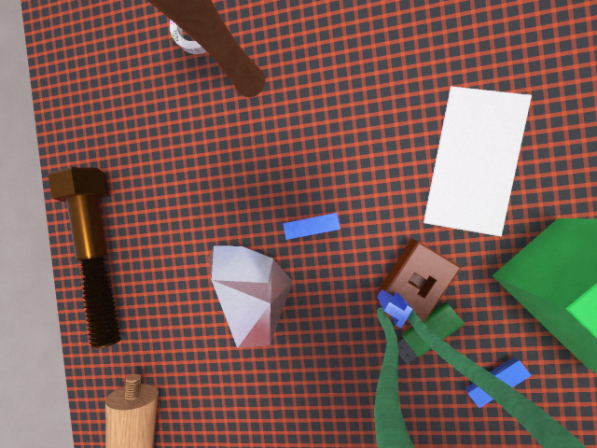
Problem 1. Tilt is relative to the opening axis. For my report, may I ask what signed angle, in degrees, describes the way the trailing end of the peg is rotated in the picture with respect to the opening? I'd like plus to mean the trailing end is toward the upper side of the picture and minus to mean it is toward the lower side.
+2.6°
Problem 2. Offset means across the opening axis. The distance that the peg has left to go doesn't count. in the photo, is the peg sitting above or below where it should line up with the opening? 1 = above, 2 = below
2
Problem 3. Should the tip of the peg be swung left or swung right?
It should be swung right.
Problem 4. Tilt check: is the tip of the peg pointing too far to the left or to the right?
left
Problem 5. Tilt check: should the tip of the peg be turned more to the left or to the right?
right
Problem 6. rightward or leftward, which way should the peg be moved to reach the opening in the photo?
rightward
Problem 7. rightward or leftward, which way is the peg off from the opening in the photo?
leftward
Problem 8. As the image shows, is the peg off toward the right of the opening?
No
